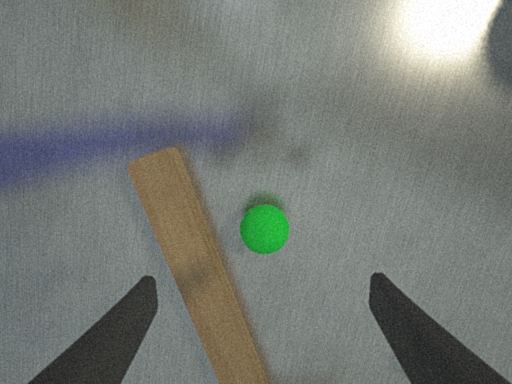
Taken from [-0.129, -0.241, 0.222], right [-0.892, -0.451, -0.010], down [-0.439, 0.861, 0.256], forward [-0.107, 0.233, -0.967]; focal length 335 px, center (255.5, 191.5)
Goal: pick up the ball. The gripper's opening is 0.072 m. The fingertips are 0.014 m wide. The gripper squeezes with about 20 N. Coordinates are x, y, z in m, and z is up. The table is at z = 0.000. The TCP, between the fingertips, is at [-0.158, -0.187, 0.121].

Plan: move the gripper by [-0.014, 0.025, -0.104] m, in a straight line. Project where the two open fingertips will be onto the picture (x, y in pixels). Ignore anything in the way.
[208, 245] and [316, 243]

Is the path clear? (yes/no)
no
